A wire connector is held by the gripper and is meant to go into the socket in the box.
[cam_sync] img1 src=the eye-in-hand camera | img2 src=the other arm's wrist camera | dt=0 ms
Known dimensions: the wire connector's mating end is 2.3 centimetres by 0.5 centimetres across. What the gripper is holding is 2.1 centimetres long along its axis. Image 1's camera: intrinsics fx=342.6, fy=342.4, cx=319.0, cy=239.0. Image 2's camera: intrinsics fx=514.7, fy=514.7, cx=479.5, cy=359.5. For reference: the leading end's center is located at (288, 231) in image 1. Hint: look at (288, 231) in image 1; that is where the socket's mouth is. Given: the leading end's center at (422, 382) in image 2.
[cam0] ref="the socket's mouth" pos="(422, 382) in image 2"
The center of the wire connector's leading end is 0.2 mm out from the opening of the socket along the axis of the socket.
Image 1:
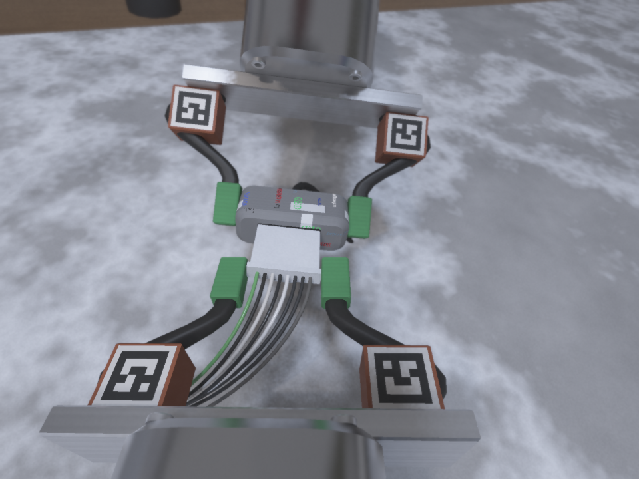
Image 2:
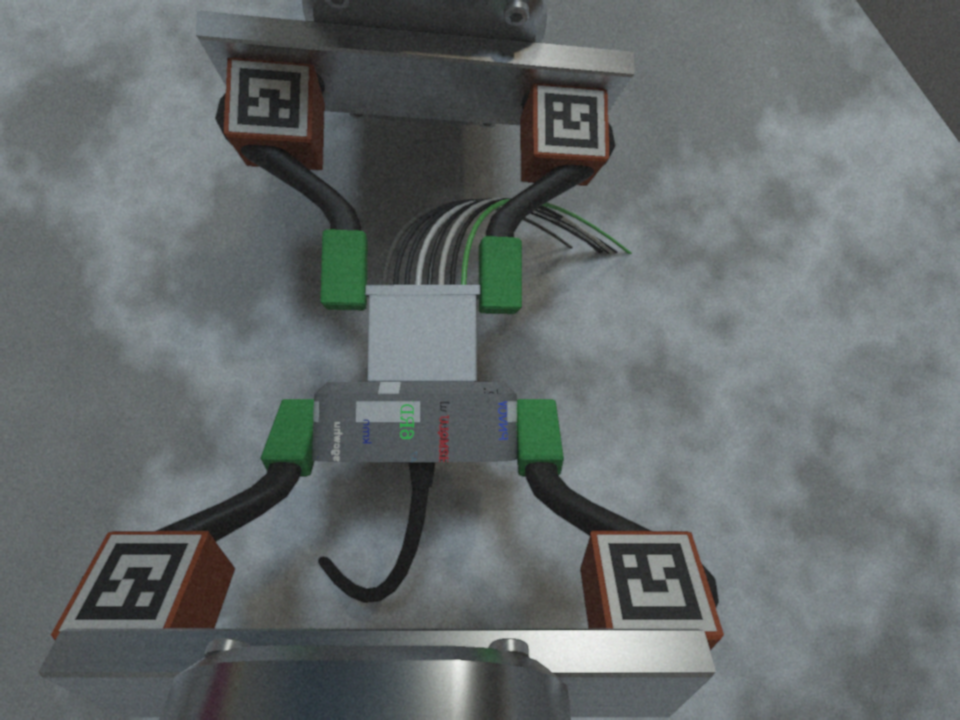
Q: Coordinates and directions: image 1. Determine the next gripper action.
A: It's lined up and straight, so slide it straight in.
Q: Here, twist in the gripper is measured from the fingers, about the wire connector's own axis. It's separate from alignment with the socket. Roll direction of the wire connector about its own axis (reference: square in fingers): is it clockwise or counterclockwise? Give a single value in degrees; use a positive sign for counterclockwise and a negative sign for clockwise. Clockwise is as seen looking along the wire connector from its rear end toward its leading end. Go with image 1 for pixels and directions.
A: -9
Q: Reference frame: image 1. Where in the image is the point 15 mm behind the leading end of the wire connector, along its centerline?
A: (285, 262)
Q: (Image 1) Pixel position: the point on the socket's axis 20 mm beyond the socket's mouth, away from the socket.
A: (284, 273)
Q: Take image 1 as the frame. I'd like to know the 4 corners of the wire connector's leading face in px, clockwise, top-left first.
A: (257, 223), (320, 230), (318, 239), (257, 233)
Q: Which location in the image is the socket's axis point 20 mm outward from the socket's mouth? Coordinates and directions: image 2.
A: (423, 291)
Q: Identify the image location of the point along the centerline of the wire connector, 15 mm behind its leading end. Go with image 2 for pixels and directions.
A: (423, 313)
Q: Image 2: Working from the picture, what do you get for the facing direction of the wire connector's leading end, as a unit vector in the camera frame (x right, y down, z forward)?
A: [0.00, 1.00, -0.09]
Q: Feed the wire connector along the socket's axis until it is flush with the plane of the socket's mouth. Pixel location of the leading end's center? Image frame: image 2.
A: (422, 382)
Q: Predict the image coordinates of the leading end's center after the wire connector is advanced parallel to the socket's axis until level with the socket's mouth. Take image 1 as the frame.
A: (288, 231)
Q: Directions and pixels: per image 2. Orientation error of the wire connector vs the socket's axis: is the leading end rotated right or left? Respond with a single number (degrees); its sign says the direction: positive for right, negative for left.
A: 0
